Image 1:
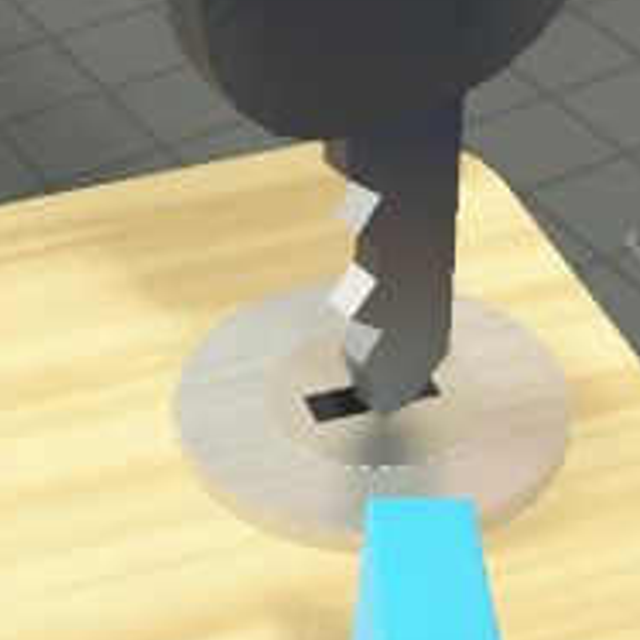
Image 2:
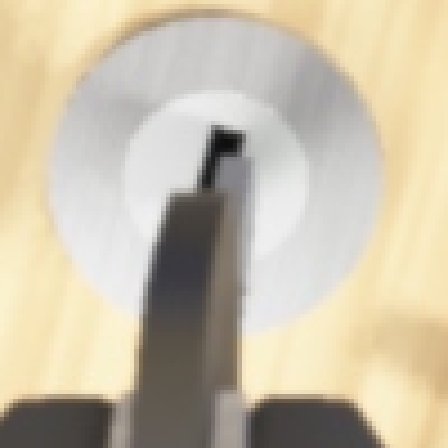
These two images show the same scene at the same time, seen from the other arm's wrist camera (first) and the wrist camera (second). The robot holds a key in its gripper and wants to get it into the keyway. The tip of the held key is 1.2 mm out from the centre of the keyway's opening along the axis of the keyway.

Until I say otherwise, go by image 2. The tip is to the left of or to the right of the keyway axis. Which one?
Right
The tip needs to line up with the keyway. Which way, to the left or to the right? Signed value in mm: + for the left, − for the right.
2.1
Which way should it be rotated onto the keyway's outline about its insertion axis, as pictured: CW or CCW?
CW
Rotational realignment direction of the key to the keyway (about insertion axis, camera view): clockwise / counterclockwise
clockwise
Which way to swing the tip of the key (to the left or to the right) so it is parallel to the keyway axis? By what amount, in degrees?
0°
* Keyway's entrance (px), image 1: (372, 396)
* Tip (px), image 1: (385, 401)
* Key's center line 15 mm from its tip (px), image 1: (391, 205)
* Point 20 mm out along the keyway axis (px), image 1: (380, 131)
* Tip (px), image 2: (240, 193)
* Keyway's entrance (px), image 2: (215, 180)
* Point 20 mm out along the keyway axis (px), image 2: (188, 305)
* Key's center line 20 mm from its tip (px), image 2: (217, 322)
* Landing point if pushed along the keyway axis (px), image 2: (242, 186)
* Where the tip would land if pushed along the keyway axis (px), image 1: (384, 415)
